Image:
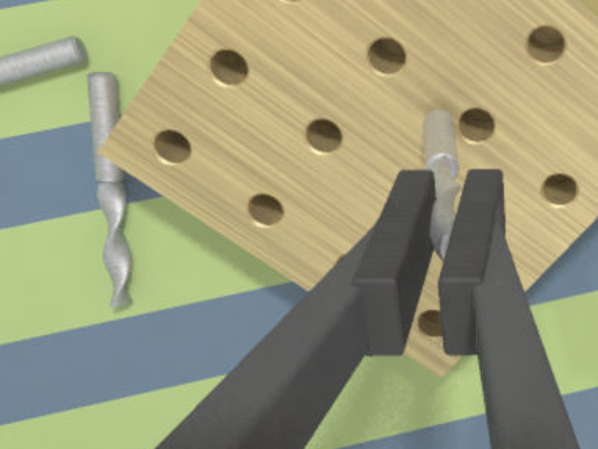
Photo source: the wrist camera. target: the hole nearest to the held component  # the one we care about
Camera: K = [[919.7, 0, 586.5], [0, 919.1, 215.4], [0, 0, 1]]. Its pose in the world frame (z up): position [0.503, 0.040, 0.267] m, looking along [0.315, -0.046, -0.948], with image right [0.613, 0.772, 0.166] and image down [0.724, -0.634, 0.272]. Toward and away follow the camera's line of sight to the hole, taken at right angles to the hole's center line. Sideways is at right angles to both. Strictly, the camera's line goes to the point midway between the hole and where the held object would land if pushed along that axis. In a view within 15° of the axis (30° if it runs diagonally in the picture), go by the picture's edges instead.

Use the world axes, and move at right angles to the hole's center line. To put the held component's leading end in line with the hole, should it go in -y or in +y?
+y
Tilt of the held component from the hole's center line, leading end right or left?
Left
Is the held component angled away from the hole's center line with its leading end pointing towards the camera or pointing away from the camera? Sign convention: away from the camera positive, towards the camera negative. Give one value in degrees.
+4
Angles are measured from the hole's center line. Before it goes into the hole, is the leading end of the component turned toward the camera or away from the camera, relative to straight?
away
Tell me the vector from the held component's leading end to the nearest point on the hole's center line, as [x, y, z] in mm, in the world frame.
[6.4, 6.2, 1.2]
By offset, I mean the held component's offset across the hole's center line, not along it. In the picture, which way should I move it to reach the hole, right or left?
right
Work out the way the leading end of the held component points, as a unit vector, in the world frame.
[-0.14, 0.10, -0.98]
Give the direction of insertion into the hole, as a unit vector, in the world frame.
[-0.05, 0.24, -0.97]
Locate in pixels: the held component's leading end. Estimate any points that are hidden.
[438, 122]
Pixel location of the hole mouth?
[476, 126]
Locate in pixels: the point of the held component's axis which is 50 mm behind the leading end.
[446, 211]
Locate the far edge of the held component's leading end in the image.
[435, 133]
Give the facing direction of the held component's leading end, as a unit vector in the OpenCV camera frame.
[-0.17, -0.43, 0.88]
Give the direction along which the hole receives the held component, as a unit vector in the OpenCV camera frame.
[-0.01, -0.45, 0.89]
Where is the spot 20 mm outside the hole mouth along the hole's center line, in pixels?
[467, 158]
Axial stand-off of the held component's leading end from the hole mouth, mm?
0.6 mm
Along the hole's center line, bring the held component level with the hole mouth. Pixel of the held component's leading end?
[438, 121]
